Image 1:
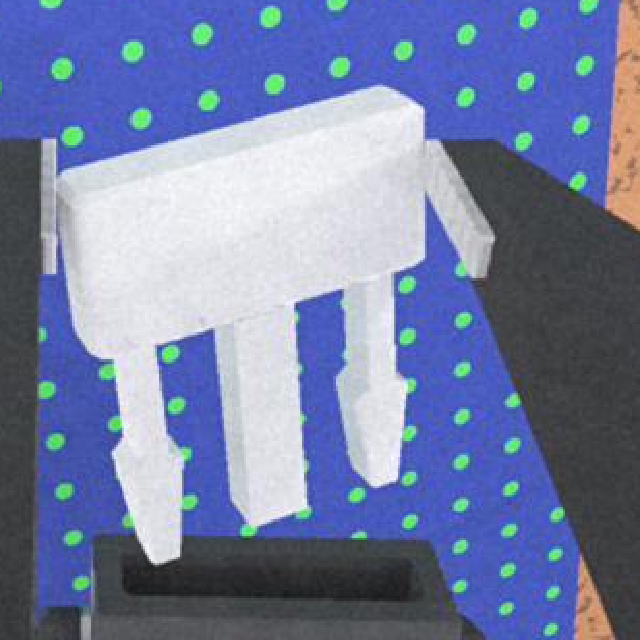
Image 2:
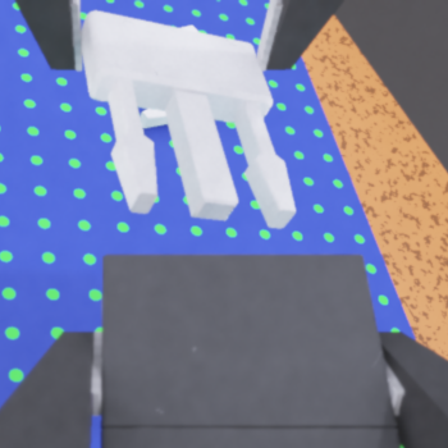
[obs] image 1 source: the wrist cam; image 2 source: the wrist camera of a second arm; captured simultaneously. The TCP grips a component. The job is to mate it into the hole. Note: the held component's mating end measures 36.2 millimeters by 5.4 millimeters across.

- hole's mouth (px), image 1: (269, 576)
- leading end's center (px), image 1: (268, 506)
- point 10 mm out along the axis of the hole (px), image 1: (276, 518)
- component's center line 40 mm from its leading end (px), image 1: (245, 216)
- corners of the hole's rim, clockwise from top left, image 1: (119, 552), (412, 557), (428, 601), (122, 595)
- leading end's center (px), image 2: (215, 211)
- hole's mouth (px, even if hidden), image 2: (227, 273)
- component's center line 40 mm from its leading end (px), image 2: (175, 68)
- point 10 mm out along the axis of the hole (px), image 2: (223, 227)
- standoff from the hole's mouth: 13 mm
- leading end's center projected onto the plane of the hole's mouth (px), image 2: (220, 270)
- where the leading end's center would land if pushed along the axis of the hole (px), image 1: (259, 582)

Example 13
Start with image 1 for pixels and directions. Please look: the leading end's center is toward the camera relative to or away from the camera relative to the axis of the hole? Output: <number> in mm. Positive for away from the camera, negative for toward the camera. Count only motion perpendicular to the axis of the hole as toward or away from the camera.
-1

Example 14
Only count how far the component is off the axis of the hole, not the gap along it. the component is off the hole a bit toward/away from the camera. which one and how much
toward, 1 mm

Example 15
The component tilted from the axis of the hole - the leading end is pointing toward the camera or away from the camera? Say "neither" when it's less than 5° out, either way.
neither

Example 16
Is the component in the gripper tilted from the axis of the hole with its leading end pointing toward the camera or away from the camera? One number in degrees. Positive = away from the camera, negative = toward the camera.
-1

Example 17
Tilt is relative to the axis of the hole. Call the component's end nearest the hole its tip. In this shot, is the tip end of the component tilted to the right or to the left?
It's tilted to the right.

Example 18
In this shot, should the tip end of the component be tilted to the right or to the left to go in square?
It should be tilted to the left.

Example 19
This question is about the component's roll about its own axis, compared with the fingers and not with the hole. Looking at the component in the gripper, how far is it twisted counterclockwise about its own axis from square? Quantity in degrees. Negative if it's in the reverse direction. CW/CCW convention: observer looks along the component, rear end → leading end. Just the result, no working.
+19

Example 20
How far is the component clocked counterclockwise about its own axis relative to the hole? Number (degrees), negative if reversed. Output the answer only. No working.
+19

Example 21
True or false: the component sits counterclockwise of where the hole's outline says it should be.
True.
